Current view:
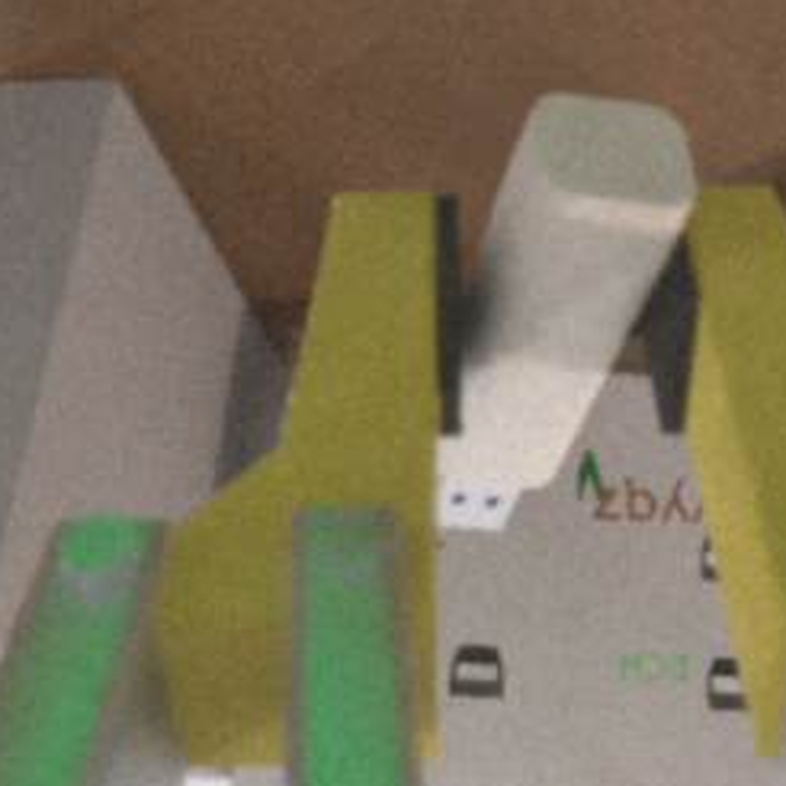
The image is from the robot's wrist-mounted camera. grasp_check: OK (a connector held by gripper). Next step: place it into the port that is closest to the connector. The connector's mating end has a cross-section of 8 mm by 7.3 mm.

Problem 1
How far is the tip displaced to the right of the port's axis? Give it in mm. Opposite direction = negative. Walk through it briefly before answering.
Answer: Tip at [461, 496], port at [477, 670]
Gap along the axis ≈ 83.6 mm
Pushed straight in, it lands at [477, 667]
Its miss has a component of 0.8 px to the right
Scale that way ≈ 6.32 px/mm
Offset = 0.8 / 6.32 = 0.1 mm
Answer: 0.1
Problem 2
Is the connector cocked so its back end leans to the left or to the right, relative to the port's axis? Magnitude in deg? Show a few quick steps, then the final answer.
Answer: Tip at [461, 496]
50 mm back along its center line: [601, 177]
If it were straight, that would be at [440, 277]
The difference has a component of 165.6 px to the right
At about 13.05 px/mm, that's 165.6 / 13.05 = 12.7 mm
Its back end leans asin(12.7 / 50) = 15° that way, so its tip points to the left
Answer: 15° right
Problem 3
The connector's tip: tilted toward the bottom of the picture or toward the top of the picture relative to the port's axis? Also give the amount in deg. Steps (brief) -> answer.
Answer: Tip at [461, 496]
50 mm back along its center line: [601, 177]
If it were straight, that would be at [440, 277]
The difference has a component of 114.4 px toward the top of the picture
At about 11.38 px/mm, that's 114.4 / 11.38 = 10.1 mm
Its back end leans asin(10.1 / 50) = 12° that way, so its tip points toward the bottom of the picture
Answer: 12° down
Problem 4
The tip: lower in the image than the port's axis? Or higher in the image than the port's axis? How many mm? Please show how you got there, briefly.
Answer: Tip at [461, 496], port at [477, 670]
Gap along the axis ≈ 83.6 mm
Pushed straight in, it lands at [477, 667]
Its miss has a component of 3.4 px toward the top of the picture
Scale that way ≈ 6.72 px/mm
Offset = 3.4 / 6.72 = 0.5 mm
Answer: 0.5 mm higher
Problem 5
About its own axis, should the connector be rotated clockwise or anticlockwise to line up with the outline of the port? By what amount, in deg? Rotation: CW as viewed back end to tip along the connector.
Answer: 4° clockwise
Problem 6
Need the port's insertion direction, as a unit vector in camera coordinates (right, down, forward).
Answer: [0.04, 0.56, 0.83]
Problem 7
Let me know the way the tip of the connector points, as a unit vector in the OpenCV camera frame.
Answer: [-0.21, 0.70, 0.68]
